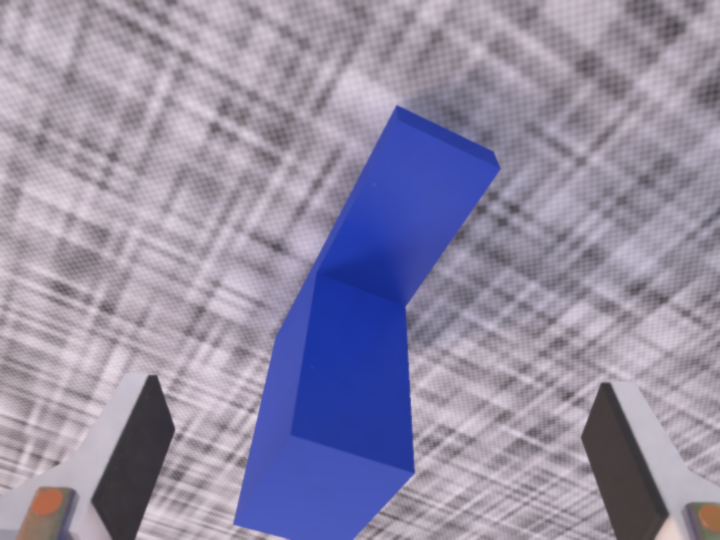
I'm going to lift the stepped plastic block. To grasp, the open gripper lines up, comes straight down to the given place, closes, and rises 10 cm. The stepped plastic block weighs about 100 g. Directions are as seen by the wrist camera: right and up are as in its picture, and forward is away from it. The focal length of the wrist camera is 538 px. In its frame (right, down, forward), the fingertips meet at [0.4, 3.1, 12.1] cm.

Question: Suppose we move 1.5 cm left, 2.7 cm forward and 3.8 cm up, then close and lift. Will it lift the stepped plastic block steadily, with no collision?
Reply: No
